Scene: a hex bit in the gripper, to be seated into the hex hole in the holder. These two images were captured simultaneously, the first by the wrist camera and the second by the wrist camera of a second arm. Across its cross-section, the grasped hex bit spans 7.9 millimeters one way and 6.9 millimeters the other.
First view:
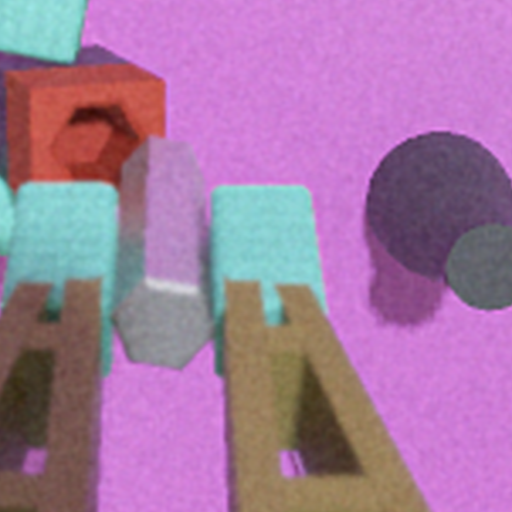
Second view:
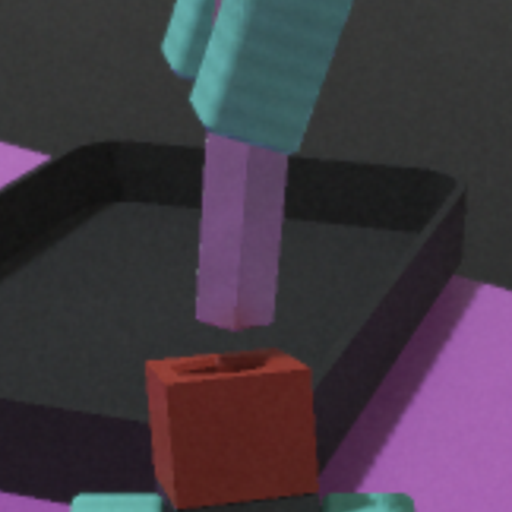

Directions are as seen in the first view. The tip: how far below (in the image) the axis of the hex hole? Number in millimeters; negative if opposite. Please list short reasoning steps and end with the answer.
Tip at [163, 171], hex hole at [99, 145]
Gap along the axis ≈ 3.6 mm
Pushed straight in, it lands at [152, 163]
Its miss has a component of 20.6 px down in the image
Scale that way ≈ 10.02 px/mm
Offset = 20.6 / 10.02 = 2.1 mm
Answer: 2.1
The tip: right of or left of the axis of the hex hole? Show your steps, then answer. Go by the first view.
Tip at [163, 171], hex hole at [99, 145]
Gap along the axis ≈ 3.6 mm
Pushed straight in, it lands at [152, 163]
Its miss has a component of 52.2 px right
Scale that way ≈ 9.9 px/mm
Offset = 52.2 / 9.9 = 5.3 mm
Answer: right
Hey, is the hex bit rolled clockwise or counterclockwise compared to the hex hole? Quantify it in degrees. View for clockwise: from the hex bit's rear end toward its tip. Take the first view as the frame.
11° clockwise
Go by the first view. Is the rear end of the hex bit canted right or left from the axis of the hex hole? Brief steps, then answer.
Tip at [163, 171]
30 mm back along its center line: [163, 296]
If it were straight, that would be at [288, 258]
The difference has a component of 117.2 px left
At about 12.34 px/mm, that's 117.2 / 12.34 = 9.5 mm
Its rear end leans asin(9.5 / 30) = 18° that way, so its tip points right
Answer: left
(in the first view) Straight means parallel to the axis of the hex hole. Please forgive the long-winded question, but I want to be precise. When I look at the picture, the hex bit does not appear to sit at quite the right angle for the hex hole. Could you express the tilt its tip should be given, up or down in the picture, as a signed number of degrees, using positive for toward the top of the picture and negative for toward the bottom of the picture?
-5°
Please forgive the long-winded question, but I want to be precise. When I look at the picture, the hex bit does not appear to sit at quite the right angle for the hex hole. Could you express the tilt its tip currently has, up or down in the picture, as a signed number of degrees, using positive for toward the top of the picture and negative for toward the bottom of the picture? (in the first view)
+5°
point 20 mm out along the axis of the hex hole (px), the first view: [166, 195]
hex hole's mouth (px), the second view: [223, 364]
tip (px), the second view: [234, 315]
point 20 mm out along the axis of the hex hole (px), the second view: [205, 128]
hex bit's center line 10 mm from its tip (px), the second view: [241, 209]
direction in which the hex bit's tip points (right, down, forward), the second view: [-0.07, 0.88, 0.47]
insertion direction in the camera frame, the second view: [0.08, 0.98, 0.19]
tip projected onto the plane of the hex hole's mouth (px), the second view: [237, 354]
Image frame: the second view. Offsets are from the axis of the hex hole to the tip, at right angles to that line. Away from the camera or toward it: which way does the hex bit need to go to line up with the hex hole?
toward
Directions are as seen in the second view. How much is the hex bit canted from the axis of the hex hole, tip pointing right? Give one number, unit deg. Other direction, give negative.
-8
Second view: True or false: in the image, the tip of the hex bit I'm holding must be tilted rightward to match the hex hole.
True
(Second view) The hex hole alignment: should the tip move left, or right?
left
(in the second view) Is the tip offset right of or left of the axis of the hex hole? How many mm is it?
1.2 mm right
